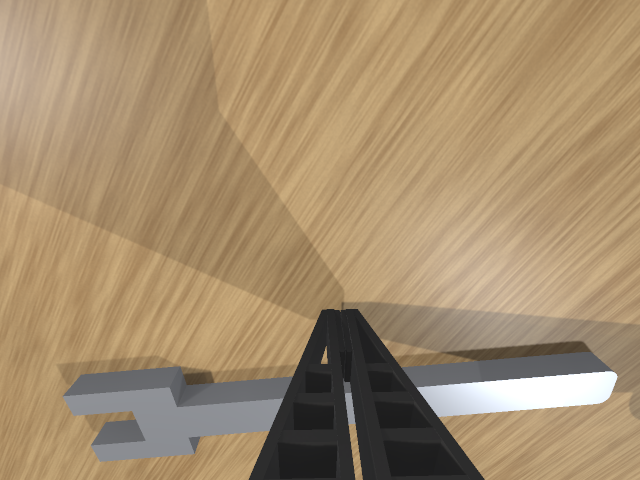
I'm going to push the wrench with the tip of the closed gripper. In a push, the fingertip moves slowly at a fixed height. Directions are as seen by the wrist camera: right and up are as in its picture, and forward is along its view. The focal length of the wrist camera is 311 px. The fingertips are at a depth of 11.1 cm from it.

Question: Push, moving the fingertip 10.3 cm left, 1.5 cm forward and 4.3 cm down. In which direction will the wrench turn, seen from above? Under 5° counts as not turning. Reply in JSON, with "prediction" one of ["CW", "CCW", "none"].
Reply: {"prediction": "CCW"}

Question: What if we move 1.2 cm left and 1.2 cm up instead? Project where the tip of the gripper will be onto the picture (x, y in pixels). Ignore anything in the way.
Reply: (307, 289)
